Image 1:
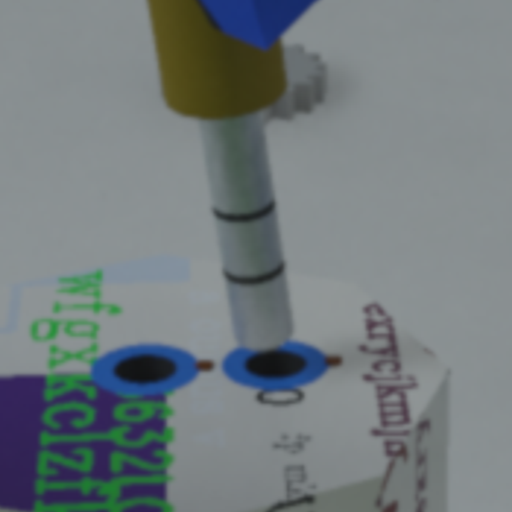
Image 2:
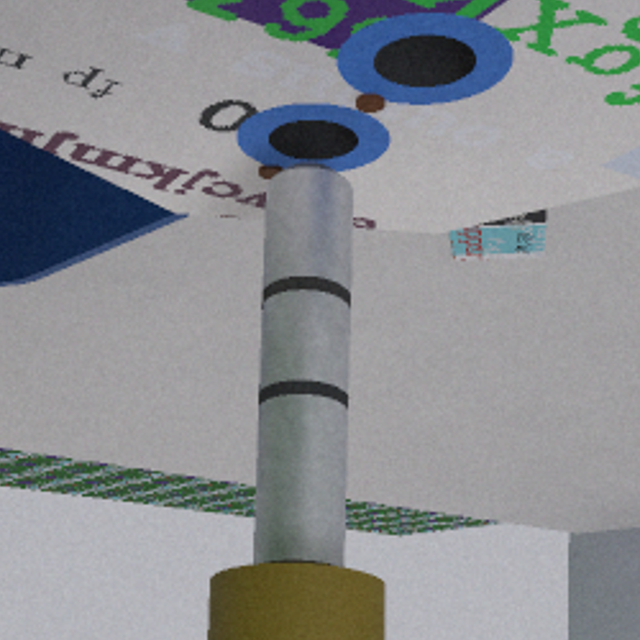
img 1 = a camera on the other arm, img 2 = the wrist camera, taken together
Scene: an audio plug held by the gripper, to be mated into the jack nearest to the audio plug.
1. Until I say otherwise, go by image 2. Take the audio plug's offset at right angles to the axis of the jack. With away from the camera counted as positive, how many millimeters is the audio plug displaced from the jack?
-1.3 mm

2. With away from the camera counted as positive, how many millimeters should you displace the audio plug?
1.3 mm

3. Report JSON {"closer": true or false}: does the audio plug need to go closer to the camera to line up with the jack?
{"closer": false}

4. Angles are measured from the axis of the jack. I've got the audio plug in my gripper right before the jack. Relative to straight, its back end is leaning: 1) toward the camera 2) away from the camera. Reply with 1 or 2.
1
